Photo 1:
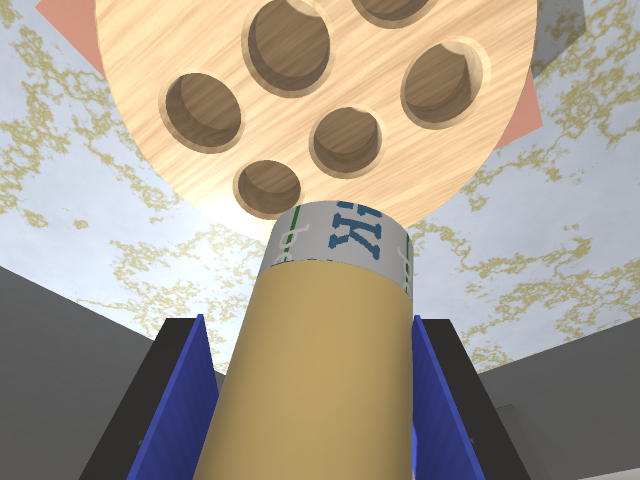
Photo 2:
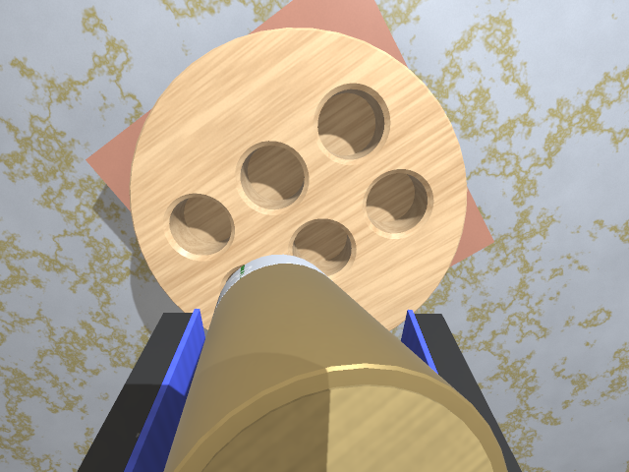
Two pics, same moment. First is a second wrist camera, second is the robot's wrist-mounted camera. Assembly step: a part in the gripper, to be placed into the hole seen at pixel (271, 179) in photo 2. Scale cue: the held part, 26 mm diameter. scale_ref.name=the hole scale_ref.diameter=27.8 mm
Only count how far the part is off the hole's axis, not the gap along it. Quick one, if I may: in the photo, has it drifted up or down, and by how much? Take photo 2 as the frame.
Down, 15.7 mm
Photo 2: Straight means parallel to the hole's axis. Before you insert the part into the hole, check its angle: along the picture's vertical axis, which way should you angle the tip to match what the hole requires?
Up
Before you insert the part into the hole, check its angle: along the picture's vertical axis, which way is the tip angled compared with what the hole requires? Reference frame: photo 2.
Down
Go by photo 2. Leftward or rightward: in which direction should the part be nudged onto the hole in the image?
Leftward
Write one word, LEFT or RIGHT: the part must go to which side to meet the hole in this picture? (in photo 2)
LEFT
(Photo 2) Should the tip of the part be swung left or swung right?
It should be swung right.
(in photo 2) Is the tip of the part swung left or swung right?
It's swung left.
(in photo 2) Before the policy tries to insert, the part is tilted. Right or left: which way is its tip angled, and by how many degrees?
Left, 10.2 degrees
